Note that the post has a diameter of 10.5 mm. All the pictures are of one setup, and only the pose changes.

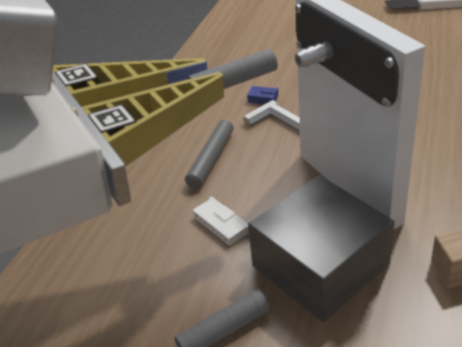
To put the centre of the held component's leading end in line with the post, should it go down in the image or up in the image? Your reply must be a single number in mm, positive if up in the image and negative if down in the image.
-5.5

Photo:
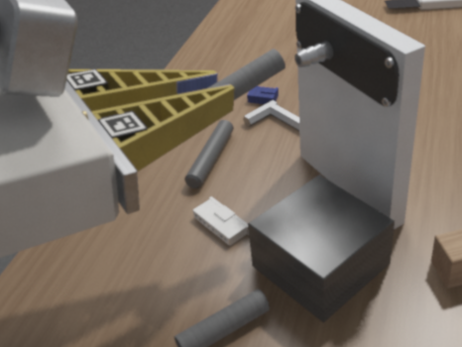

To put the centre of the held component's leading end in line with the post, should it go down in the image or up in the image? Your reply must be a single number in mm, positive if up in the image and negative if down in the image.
-4.7

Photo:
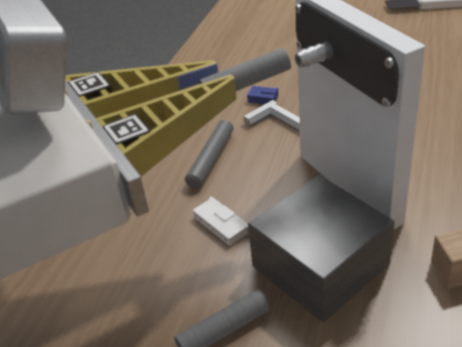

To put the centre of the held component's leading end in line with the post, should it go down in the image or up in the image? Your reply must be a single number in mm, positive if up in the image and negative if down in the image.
-3.4

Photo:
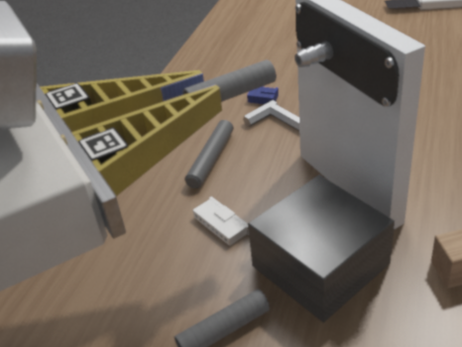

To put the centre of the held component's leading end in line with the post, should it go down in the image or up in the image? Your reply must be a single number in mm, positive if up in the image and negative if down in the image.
0.0

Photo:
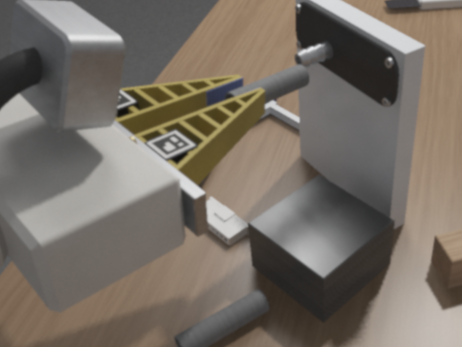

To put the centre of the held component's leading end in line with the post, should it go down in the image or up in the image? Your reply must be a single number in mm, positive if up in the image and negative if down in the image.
+8.4

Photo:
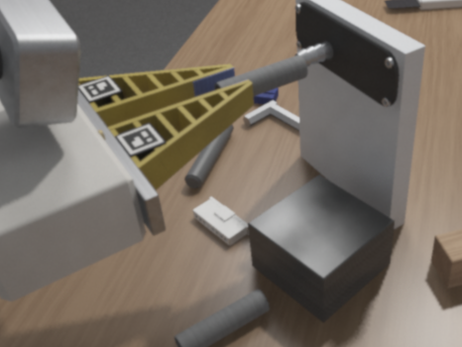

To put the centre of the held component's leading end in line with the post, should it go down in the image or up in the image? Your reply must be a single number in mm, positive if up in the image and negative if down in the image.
+3.6

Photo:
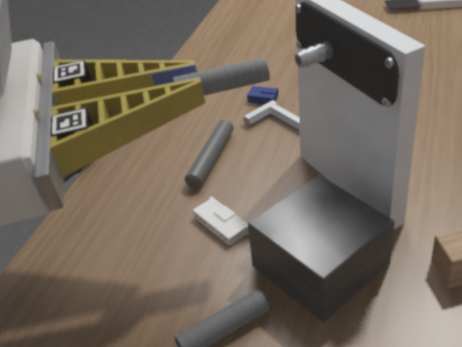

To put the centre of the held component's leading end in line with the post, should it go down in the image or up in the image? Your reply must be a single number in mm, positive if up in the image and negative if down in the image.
-1.7

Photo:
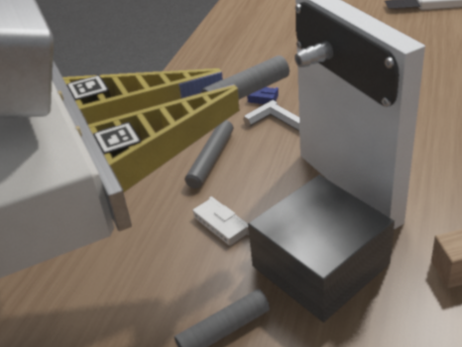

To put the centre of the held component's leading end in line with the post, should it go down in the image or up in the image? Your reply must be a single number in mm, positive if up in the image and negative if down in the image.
-0.1
